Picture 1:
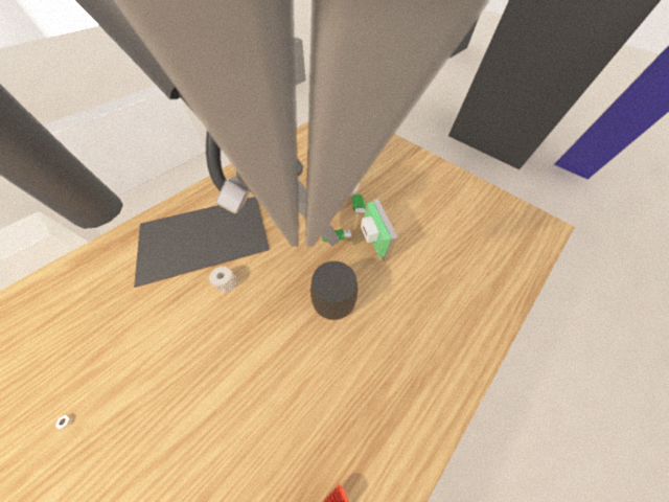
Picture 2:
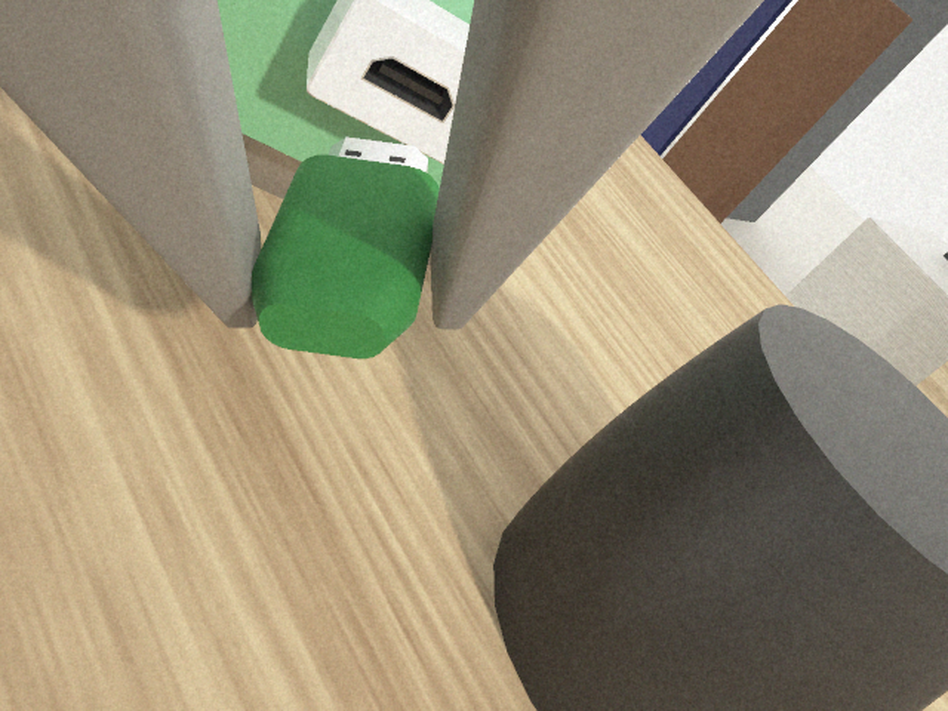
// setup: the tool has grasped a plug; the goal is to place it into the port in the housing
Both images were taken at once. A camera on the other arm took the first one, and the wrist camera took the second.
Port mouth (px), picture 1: [364, 230]
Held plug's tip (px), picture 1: [350, 232]
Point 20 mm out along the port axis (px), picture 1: [350, 233]
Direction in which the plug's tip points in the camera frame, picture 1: [0.99, -0.15, -0.04]
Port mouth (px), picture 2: [411, 87]
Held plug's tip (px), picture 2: [380, 154]
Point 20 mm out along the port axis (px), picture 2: [419, 151]
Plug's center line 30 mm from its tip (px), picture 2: [337, 285]
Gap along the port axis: 18.2 mm
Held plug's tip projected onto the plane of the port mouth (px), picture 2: [376, 96]
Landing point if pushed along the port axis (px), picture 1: [363, 230]

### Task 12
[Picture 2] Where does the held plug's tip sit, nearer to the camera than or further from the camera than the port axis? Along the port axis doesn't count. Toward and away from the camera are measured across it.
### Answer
Further

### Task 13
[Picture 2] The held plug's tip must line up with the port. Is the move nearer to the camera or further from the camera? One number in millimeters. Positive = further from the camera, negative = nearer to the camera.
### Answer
-1.1

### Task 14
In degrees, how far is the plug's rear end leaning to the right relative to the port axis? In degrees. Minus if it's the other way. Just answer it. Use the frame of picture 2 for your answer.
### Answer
-12

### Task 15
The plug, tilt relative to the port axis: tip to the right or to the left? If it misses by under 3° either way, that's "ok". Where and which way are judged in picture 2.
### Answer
Right

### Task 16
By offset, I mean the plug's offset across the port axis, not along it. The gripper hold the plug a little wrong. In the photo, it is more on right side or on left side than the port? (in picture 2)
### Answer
Left side

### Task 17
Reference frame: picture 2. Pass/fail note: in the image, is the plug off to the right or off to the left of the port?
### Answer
Off to the left

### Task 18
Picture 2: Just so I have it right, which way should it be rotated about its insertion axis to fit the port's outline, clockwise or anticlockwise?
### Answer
Clockwise

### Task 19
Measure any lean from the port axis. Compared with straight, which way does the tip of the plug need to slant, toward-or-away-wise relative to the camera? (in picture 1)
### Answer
Away from the camera

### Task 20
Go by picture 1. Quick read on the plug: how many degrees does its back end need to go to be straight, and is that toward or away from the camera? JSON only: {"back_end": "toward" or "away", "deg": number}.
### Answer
{"back_end": "toward", "deg": 11}
